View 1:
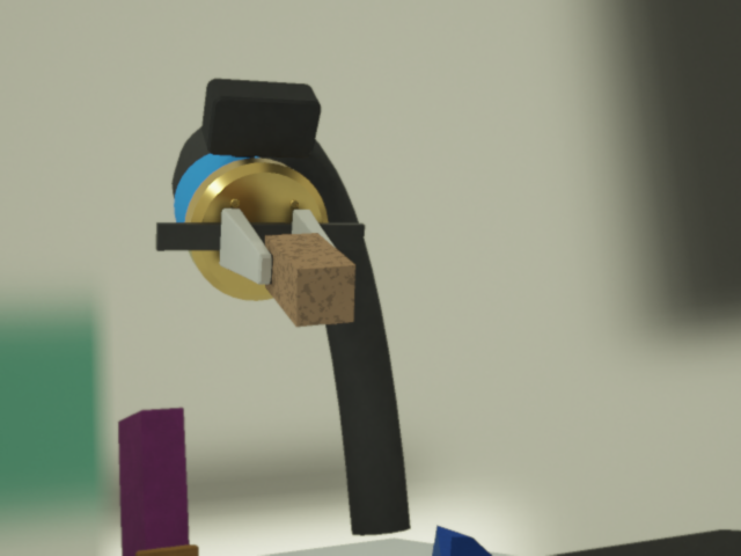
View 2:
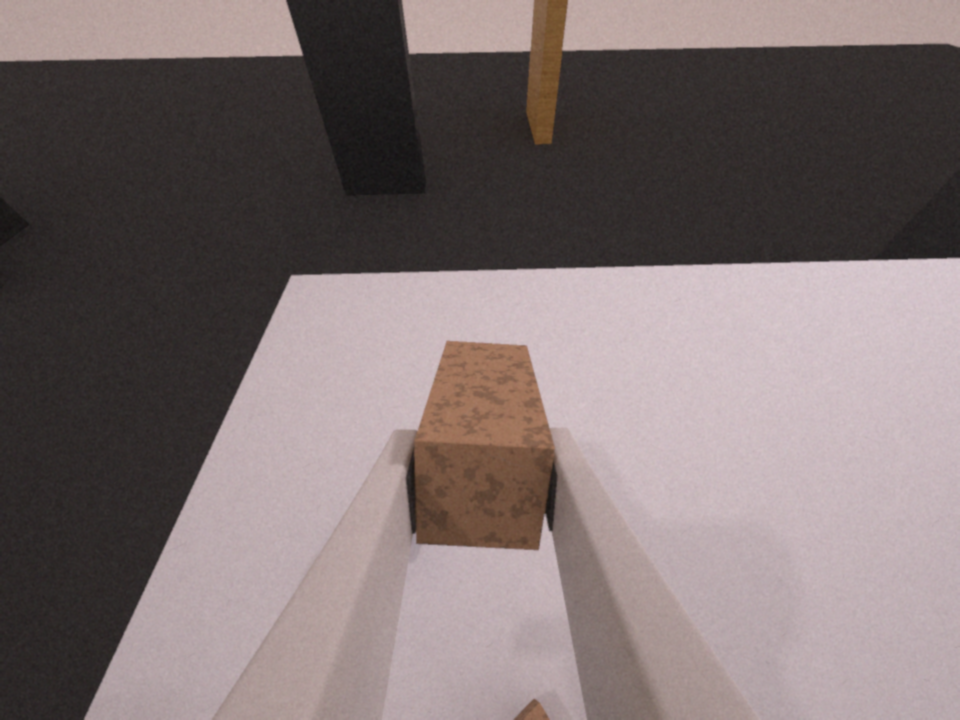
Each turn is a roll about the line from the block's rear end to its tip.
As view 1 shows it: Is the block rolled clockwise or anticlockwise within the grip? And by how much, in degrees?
Anticlockwise, 4°
